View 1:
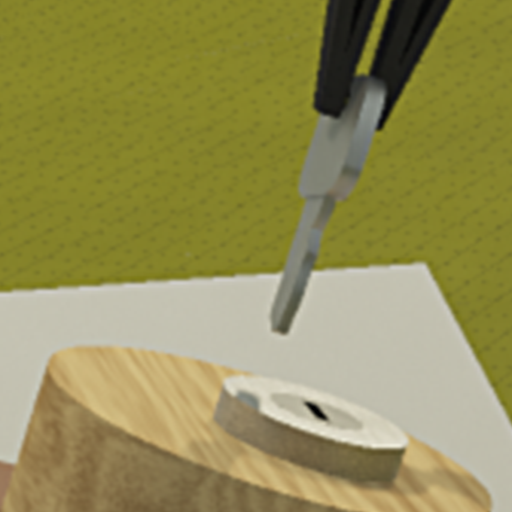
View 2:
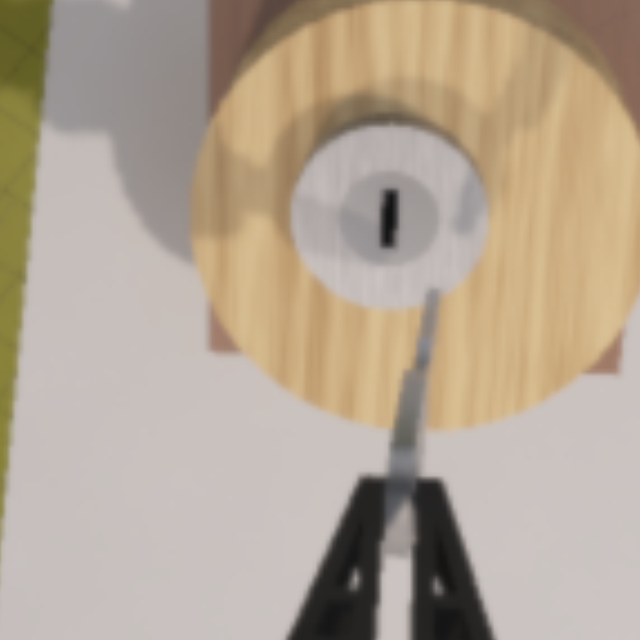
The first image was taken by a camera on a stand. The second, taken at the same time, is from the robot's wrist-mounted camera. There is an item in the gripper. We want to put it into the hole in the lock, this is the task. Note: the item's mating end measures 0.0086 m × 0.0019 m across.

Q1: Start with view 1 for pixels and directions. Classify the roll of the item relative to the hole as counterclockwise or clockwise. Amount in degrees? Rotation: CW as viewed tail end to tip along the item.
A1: 0°
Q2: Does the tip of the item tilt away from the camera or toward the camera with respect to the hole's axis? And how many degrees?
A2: toward, 18°
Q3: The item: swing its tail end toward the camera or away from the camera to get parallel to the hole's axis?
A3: toward
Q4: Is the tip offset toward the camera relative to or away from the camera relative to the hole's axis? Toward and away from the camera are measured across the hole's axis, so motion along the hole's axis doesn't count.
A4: away
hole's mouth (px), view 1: (316, 411)
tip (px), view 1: (279, 332)
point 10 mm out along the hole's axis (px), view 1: (337, 348)
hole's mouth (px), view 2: (389, 219)
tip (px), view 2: (433, 294)
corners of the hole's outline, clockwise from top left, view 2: (382, 188), (399, 189), (396, 249), (379, 248)
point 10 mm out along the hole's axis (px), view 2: (386, 247)
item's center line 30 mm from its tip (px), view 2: (406, 460)
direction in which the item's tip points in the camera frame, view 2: [0.13, -0.59, 0.80]
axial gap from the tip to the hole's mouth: 8.4 mm
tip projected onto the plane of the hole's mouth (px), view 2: (434, 269)
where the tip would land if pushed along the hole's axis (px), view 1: (261, 385)
